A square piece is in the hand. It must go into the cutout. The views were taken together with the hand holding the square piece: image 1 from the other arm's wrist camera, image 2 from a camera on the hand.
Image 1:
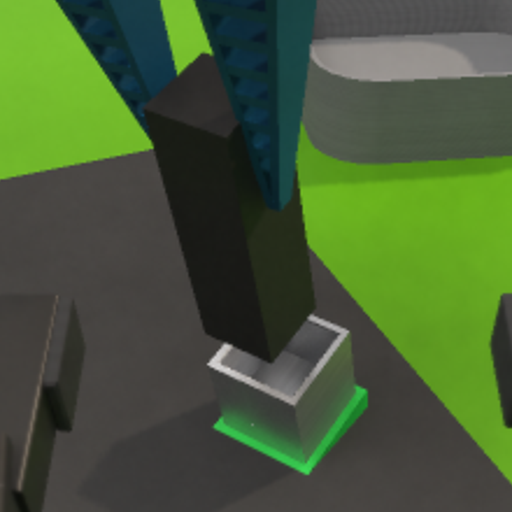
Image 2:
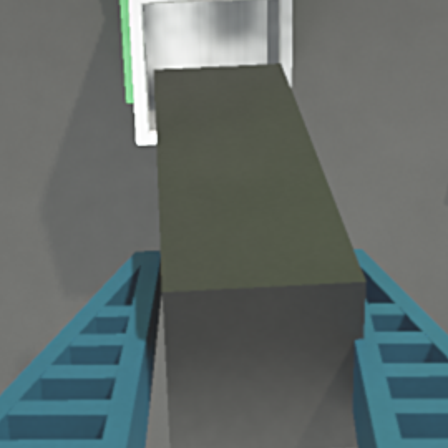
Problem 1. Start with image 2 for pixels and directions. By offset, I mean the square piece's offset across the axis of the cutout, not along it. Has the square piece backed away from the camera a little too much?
Yes
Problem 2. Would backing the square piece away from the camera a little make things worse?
Yes
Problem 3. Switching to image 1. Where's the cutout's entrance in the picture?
(278, 347)
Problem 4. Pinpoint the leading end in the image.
(260, 320)
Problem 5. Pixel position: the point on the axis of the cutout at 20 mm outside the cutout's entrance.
(270, 304)
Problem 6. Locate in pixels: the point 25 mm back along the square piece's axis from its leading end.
(248, 260)
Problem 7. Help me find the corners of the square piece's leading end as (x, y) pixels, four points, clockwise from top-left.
(250, 280), (316, 307), (271, 364), (205, 333)
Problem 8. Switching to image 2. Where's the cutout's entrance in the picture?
(212, 67)
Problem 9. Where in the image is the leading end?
(219, 125)
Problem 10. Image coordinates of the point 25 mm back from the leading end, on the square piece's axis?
(229, 181)
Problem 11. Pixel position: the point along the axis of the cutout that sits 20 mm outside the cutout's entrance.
(219, 101)
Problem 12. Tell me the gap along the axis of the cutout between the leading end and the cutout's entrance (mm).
18.5
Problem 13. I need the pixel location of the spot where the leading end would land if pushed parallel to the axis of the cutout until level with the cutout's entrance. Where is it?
(212, 92)
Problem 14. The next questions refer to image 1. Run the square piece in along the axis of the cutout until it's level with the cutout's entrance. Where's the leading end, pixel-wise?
(268, 360)
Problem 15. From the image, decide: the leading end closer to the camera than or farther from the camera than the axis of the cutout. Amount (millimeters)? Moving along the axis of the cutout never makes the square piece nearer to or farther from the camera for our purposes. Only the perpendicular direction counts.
3.8 mm closer
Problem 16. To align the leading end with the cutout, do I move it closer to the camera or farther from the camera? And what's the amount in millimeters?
3.8 mm farther
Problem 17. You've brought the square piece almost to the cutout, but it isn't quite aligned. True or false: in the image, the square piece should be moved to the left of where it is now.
False
